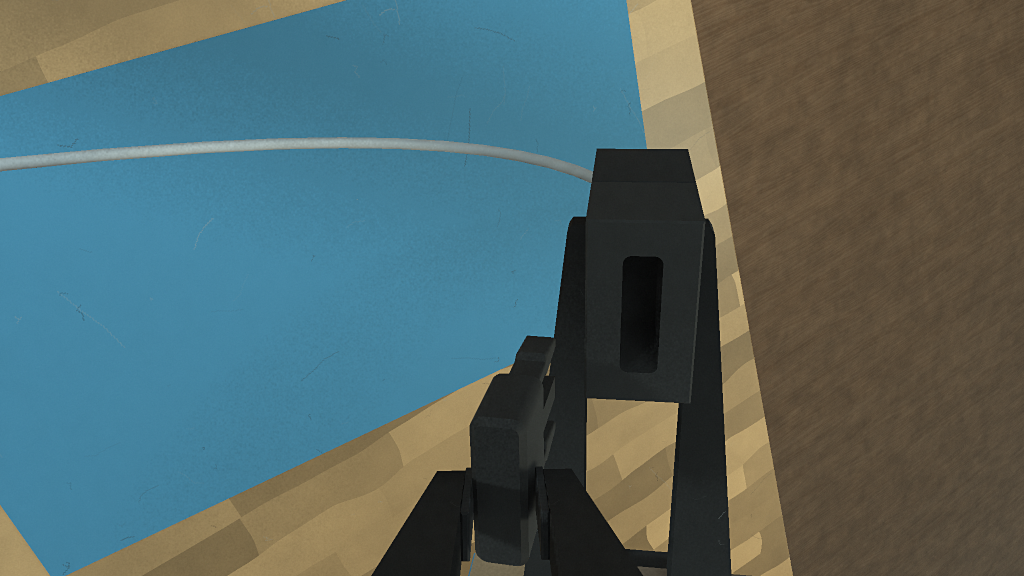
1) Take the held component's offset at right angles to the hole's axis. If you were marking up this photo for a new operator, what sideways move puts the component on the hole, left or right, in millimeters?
Right, 17.2 mm
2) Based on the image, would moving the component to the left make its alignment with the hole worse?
Yes
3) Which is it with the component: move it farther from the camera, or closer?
Move it closer to the camera, 16.2 mm.
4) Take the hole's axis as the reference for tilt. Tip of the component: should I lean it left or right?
Left.
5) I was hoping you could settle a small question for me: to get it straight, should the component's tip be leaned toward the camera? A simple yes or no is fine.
Yes
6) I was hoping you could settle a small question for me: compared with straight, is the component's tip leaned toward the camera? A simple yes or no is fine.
No
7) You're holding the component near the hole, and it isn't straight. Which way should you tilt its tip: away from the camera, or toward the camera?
toward
